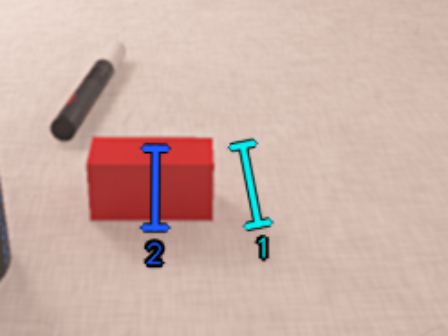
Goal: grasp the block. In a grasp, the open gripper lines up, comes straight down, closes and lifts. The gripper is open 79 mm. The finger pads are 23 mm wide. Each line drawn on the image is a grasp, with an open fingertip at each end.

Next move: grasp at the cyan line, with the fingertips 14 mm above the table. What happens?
The fingers miss it, and close on air.
